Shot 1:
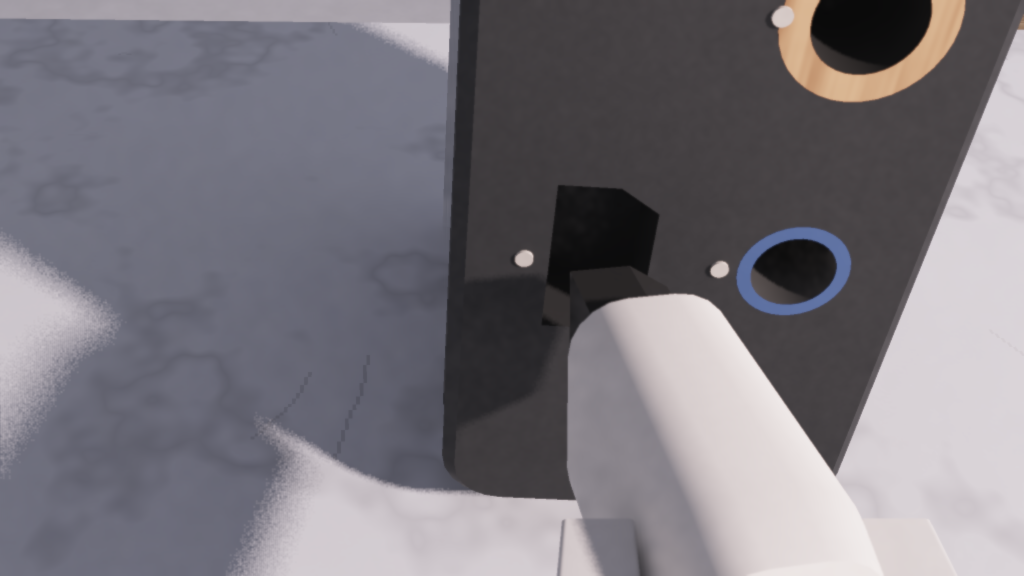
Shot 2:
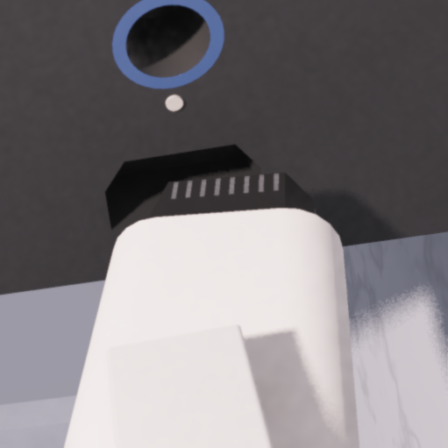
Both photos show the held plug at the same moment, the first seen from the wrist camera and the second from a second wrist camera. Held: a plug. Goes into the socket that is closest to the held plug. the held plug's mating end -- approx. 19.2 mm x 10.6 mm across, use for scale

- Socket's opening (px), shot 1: [599, 261]
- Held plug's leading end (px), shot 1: [616, 344]
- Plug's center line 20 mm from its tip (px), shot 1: [670, 453]
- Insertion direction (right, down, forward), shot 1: [0.00, -0.64, 0.77]
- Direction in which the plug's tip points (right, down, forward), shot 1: [-0.16, -0.46, 0.87]
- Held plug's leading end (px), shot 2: [231, 213]
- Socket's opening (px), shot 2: [182, 187]
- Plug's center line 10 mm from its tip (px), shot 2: [227, 262]
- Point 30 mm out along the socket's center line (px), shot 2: [224, 368]
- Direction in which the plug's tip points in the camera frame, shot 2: [0.24, -0.54, 0.80]
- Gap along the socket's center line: 0.0084 m
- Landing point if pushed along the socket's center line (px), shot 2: [219, 170]
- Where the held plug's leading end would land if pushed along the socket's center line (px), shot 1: [611, 294]
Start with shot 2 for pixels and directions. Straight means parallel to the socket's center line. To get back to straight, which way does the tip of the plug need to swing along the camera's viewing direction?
Toward the camera
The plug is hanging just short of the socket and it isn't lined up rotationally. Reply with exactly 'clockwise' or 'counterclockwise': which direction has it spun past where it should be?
counterclockwise
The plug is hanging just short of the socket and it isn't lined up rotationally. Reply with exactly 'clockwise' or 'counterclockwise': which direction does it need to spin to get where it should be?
clockwise
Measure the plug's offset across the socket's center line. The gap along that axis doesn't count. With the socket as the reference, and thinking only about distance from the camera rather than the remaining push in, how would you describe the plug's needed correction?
Further from the camera
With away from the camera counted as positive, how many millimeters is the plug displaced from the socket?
-1.3 mm
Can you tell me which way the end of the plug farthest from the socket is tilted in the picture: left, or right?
Left
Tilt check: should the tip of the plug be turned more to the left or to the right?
left
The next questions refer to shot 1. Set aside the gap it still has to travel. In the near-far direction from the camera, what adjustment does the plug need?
Move it nearer the camera.
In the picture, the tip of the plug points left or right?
left
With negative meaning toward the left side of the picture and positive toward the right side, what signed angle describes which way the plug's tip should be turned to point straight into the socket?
+11°
